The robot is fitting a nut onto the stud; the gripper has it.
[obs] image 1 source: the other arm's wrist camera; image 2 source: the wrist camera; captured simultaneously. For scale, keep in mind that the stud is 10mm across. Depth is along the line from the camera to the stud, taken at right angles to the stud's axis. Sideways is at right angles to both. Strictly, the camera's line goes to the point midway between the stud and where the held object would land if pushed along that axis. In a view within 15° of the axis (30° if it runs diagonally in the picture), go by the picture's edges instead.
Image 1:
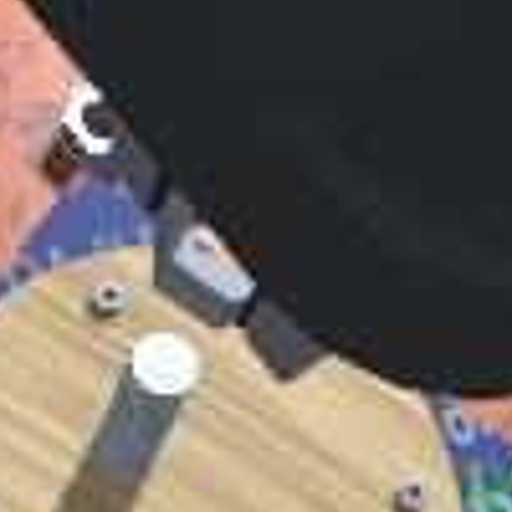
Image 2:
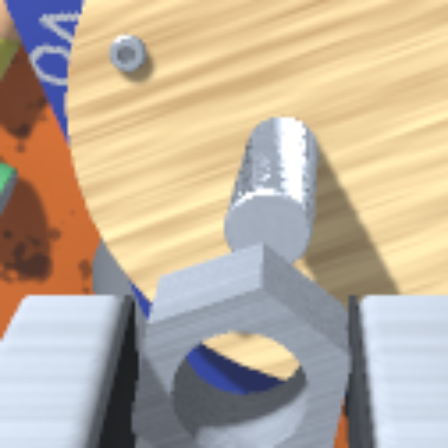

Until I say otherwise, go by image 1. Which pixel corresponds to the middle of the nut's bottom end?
(215, 264)
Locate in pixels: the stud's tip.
(164, 364)
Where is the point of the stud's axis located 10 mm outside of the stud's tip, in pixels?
(181, 328)
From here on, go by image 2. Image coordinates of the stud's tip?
(267, 231)
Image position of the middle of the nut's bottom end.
(244, 338)
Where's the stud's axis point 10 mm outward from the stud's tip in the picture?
(260, 272)
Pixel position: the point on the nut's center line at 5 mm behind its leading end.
(242, 370)
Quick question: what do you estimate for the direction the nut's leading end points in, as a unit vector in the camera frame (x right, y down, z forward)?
[0.00, -0.25, 0.97]
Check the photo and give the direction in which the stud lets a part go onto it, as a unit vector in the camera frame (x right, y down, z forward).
[0.05, -0.25, 0.97]
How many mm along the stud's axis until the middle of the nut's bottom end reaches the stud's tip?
25.4 mm
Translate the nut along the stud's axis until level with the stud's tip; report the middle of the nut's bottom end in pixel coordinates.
(266, 221)
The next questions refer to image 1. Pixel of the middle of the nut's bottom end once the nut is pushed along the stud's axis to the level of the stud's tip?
(170, 358)
